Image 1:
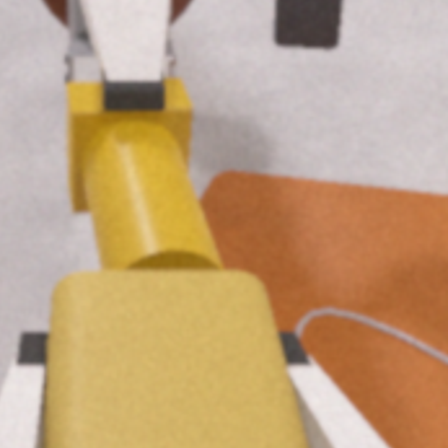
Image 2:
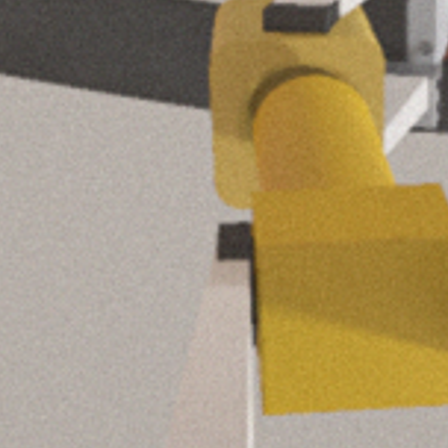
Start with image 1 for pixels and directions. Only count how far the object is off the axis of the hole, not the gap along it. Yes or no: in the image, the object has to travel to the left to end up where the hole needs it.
Yes

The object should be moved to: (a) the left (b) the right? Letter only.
a

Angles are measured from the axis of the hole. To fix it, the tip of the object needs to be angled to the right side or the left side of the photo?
It needs to be angled to the left side.

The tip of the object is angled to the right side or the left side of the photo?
It is angled to the right side.

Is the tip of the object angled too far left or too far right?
Too far right

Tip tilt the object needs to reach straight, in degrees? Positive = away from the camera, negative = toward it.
-3°

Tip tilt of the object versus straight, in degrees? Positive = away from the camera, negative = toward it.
+3°

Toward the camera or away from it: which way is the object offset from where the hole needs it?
Toward
